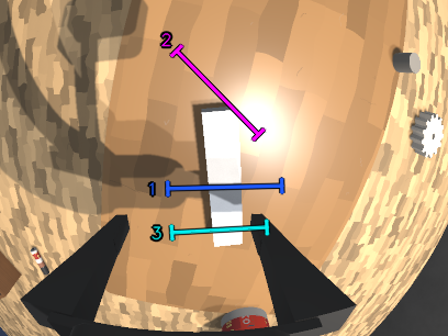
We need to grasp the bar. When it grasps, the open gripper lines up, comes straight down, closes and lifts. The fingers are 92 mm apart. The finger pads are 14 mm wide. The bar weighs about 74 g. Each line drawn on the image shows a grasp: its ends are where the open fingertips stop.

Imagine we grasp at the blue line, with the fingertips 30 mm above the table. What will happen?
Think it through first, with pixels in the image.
Open fingertips: (167, 188) and (281, 185)
Way in: clear.
Between the pads: nothing. They close 5 mm short of it.
Answer: The fingers miss it, and close on air.
